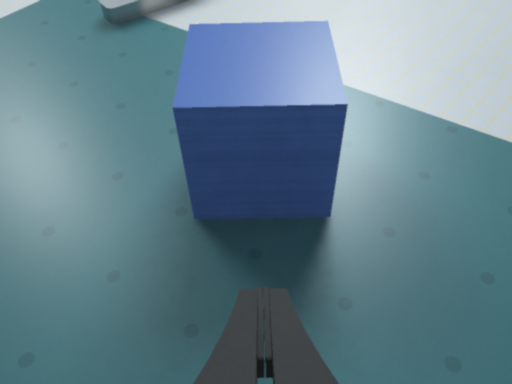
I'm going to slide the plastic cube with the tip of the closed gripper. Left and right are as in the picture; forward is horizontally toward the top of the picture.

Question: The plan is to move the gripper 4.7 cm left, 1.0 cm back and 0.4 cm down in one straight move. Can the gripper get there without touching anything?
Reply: Yes.
